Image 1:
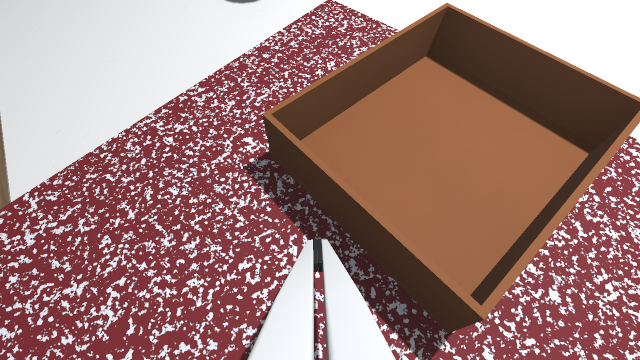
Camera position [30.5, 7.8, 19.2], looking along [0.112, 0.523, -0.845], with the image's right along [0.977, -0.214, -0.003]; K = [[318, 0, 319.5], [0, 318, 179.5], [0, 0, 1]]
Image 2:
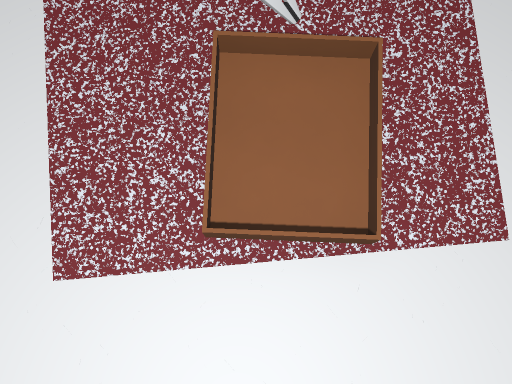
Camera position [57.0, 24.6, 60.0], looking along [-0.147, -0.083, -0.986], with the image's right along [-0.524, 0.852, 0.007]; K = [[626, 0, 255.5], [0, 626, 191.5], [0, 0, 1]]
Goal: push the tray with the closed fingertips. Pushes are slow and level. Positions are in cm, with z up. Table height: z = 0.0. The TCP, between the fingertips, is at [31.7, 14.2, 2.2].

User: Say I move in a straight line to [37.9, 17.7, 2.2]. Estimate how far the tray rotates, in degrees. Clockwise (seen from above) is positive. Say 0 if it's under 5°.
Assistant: 0

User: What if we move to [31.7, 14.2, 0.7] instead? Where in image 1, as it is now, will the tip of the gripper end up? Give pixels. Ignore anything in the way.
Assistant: [317, 252]

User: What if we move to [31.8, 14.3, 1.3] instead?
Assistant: [318, 247]

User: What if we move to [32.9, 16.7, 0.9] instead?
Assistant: [327, 210]
